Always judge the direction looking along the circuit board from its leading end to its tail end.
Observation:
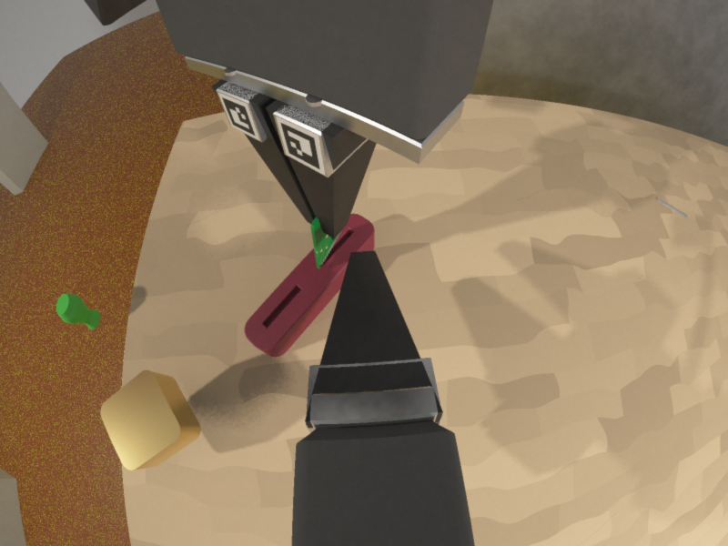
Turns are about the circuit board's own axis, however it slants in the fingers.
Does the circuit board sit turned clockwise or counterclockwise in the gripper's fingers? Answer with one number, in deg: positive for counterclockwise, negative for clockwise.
-11.0
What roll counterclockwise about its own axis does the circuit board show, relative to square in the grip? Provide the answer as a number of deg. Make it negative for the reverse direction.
-11.0
